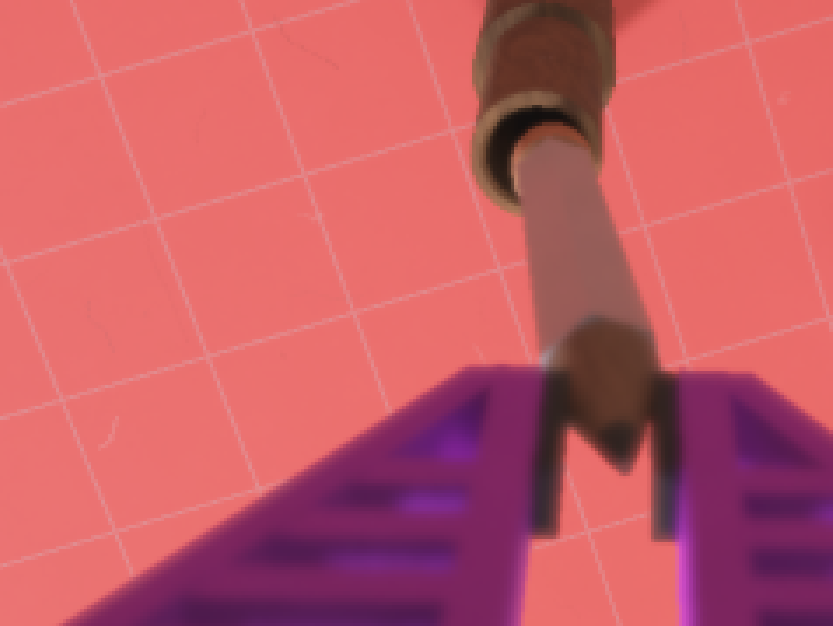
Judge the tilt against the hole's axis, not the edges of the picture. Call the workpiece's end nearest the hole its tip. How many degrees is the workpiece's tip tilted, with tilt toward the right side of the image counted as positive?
-2.6°
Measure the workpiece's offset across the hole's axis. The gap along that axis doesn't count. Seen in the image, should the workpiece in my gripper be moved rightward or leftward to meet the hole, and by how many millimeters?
Leftward, 2 mm
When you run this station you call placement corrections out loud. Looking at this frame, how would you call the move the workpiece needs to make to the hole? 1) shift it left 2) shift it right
1
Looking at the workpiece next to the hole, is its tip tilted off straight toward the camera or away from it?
Its tip is tilted off away from the camera.
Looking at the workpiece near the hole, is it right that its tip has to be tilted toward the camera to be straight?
Yes
